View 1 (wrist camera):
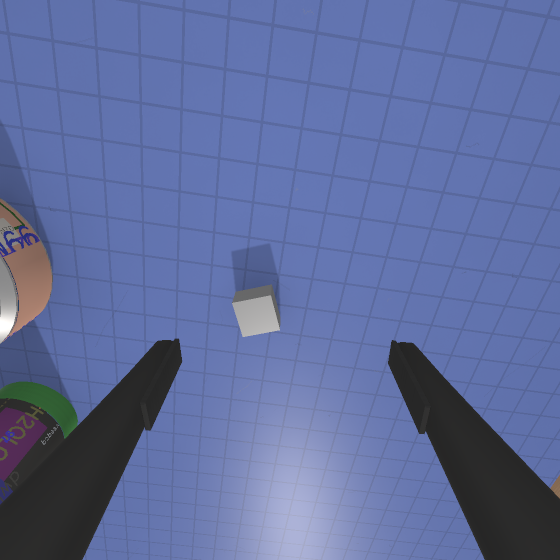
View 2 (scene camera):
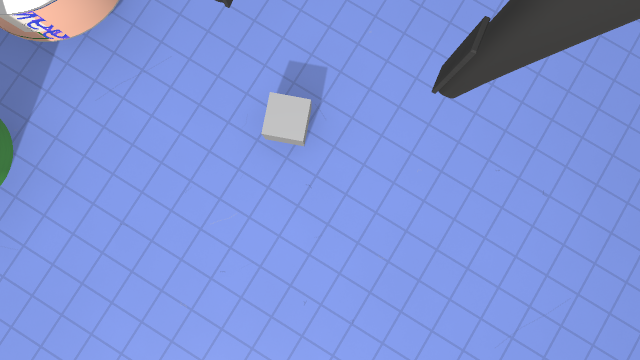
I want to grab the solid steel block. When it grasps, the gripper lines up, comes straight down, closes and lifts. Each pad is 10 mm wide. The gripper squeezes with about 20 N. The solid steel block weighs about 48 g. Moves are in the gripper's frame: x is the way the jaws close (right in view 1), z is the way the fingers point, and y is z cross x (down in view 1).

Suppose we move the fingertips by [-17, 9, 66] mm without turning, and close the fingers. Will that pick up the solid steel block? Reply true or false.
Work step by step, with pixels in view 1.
Open fingertips: [186, 291] and [321, 292]
Their height above the table: 6 mm
Way in: clear.
The fingers overlap it by 8 mm from their tips.
Width at the pads: 21 mm
Once gripped, the pads press on it about 5° from head-on.
Weight: about 48 g
Center of mass: [257, 310], 9 mm horizontally from the middle of where it's gripped
The pads can hold that.
Answer: true

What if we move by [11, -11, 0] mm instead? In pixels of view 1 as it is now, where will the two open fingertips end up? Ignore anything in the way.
[209, 324] and [425, 325]

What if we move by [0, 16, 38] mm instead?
[207, 330] and [362, 331]

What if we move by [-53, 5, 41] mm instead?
[94, 307] and [248, 308]
